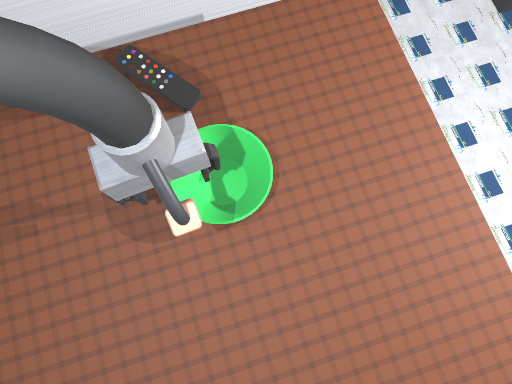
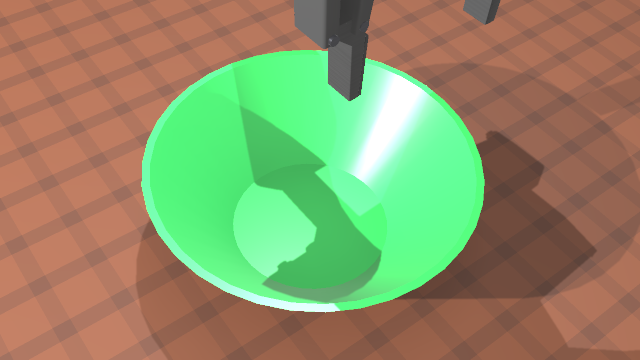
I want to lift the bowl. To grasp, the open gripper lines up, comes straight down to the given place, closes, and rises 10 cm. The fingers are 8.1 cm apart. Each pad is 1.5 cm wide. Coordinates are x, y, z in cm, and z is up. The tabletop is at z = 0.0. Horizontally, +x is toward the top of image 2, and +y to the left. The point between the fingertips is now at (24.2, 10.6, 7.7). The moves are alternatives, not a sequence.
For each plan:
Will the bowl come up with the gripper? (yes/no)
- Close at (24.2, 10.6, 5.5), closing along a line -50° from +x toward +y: no
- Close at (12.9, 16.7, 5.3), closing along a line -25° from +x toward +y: no
